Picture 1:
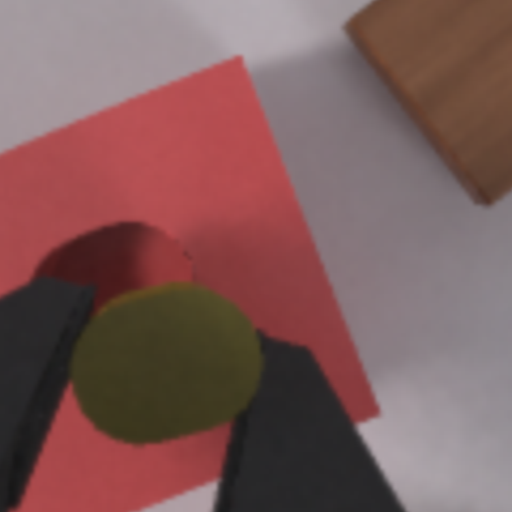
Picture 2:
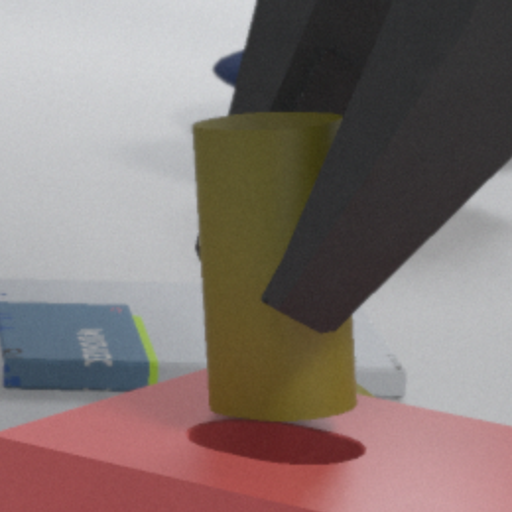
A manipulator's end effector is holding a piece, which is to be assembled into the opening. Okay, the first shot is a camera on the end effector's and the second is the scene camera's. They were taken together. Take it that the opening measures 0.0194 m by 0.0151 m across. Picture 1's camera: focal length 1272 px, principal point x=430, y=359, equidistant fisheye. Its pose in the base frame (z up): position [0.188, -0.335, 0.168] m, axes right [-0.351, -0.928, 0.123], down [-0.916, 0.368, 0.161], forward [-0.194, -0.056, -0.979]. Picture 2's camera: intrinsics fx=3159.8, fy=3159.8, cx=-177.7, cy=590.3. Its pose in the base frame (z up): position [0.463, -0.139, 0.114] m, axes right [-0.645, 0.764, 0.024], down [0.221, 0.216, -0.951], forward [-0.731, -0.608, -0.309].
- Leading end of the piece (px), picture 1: x=161, y=342
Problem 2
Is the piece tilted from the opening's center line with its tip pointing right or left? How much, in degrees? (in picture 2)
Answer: 7 degrees right
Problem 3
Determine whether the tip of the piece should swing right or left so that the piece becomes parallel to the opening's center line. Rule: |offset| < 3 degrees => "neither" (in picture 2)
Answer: Left
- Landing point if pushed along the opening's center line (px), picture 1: x=163, y=340
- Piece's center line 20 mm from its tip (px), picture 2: x=272, y=225
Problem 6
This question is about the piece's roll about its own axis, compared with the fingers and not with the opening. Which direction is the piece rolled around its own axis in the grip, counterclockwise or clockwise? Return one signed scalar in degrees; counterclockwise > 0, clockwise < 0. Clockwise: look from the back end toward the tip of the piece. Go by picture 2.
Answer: 29
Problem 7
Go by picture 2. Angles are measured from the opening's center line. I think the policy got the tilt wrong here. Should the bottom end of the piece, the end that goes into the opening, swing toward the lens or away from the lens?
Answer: away
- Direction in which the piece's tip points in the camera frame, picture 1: [-0.22, -0.08, 0.97]
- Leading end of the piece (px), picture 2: x=282, y=406
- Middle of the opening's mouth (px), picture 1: x=111, y=295
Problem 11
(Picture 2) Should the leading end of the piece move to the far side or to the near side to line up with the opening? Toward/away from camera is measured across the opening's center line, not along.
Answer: Near side
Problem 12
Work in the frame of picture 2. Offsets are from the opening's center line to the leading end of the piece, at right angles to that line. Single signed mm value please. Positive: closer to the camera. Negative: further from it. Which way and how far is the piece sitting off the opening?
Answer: -7.8
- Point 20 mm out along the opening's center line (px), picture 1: x=85, y=318
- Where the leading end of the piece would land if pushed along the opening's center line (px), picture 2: x=281, y=423
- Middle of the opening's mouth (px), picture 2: x=275, y=441
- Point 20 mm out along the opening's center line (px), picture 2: x=288, y=258
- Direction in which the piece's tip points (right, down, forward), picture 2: [0.09, 0.96, 0.26]
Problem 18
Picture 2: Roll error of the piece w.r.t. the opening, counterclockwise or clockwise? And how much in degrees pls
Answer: 8 degrees clockwise
